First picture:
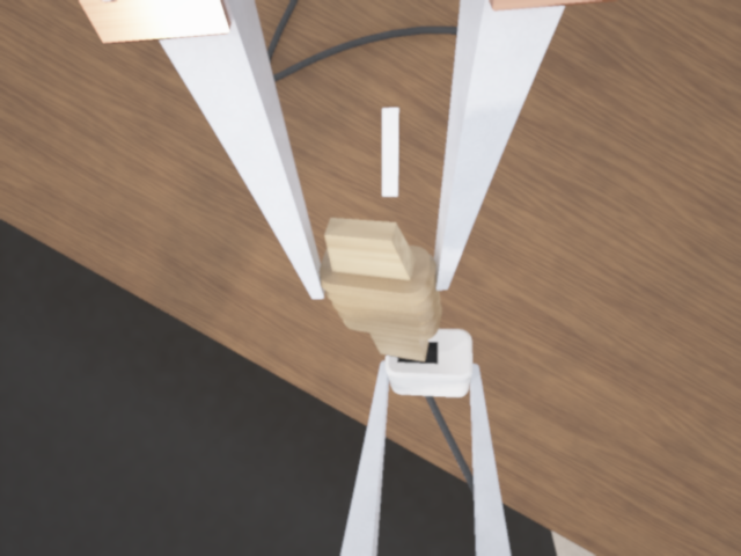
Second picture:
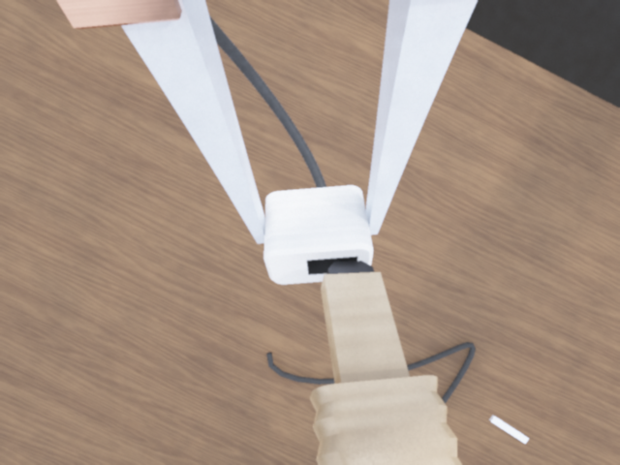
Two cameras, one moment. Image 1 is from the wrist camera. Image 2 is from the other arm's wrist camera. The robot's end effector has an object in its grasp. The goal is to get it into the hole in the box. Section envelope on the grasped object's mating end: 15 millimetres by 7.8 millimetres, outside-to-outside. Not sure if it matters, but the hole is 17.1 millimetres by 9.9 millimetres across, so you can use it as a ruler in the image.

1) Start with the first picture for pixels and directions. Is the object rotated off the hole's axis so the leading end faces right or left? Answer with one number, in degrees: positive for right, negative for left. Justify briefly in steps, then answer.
Leading end at [406, 352]
50 mm back along its center line: [386, 299]
If it were straight, that would be at [396, 295]
The difference has a component of 10.4 px left
At about 3.07 px/mm, that's 10.4 / 3.07 = 3.4 mm
Its tail end leans asin(3.4 / 50) = 4° that way, so its leading end points right
=> 4
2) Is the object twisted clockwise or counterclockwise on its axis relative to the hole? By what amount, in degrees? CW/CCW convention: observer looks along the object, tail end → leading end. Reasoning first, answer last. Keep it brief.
Across its leading end, its midline runs from [395, 350] to [417, 354]
Matched to the hole, that would run from [395, 352] to [417, 352]
So it's rolled about 9° clockwise
=> 9° clockwise
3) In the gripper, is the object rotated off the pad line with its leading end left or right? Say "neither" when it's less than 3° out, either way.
Right
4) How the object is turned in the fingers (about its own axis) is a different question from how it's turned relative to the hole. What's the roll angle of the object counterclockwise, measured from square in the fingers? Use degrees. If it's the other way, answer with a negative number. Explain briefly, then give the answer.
Across its leading end, its midline runs from [395, 350] to [417, 354]
Square in the fingers, that would run from [395, 353] to [417, 351]
So it's rolled about 17° clockwise
=> -17
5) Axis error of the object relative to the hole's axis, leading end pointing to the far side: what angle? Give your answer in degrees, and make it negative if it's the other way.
1
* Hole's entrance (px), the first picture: [417, 352]
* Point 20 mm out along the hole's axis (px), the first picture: [415, 332]
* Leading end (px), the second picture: [346, 265]
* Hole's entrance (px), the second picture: [332, 265]
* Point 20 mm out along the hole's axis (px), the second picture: [338, 321]
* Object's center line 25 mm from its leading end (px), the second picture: [361, 335]
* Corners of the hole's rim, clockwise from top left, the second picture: [306, 260], [357, 256], [356, 271], [308, 275]
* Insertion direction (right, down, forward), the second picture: [-0.05, -0.80, 0.59]
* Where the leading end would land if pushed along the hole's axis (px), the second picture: [346, 264]
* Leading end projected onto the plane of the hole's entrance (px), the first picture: [406, 352]
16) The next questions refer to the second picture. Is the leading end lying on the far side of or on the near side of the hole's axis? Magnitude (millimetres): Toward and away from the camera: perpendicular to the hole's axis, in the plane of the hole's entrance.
0.2 mm to the near side
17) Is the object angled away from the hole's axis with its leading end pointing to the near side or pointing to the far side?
Far side
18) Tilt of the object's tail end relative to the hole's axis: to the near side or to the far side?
Near side
